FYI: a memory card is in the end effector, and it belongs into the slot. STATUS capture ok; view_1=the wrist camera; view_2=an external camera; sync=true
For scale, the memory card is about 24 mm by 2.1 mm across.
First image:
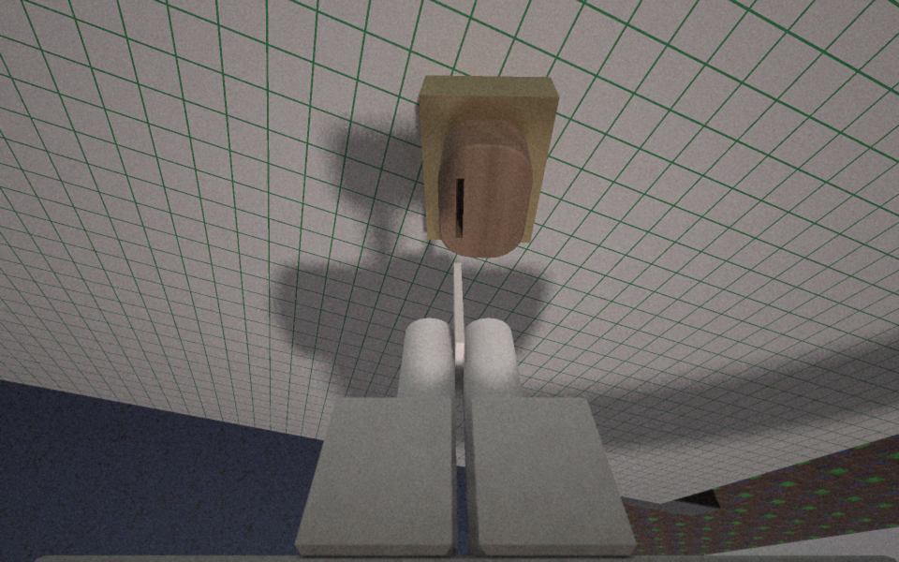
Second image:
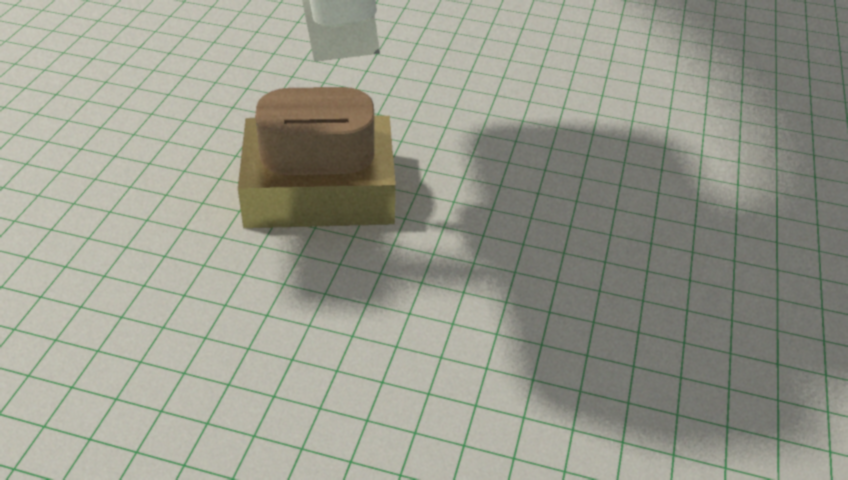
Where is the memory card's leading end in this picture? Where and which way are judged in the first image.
[457, 293]

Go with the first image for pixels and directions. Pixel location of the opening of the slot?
[459, 210]

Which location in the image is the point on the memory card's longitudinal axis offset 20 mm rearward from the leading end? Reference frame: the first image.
[458, 340]

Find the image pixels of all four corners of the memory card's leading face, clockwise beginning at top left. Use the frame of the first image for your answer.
[454, 262], [461, 262], [459, 320], [453, 320]

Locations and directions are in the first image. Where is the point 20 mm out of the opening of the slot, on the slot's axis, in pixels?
[456, 247]

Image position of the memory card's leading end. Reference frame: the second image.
[347, 56]

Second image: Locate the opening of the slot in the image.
[316, 121]

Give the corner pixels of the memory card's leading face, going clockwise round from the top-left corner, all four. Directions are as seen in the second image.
[314, 59], [380, 51], [380, 54], [314, 62]

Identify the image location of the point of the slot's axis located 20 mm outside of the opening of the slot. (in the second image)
[313, 76]

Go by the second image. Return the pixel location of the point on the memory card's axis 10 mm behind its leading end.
[342, 31]

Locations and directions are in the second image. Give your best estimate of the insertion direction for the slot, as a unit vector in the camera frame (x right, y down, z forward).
[-0.03, 0.73, 0.69]

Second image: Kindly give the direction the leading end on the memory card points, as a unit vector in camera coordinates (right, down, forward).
[0.10, 0.76, 0.65]

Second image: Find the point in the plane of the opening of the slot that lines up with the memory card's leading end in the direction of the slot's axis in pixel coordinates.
[348, 119]

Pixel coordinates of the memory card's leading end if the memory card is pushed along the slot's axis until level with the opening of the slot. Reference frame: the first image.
[460, 238]

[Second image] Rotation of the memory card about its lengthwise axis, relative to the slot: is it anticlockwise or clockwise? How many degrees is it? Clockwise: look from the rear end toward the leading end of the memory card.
0 deg

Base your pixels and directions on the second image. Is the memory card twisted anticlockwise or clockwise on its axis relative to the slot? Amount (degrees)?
0 deg

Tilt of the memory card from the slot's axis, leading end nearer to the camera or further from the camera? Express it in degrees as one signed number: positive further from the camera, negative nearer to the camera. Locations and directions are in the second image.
-4

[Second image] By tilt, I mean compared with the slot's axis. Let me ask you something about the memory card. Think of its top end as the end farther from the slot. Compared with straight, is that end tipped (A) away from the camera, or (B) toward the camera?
A

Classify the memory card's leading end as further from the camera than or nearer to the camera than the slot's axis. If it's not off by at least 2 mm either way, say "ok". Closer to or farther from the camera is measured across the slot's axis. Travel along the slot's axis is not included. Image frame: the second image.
ok

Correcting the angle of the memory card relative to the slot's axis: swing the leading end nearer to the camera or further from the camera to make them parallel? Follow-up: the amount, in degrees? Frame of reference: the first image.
Nearer, 7 deg
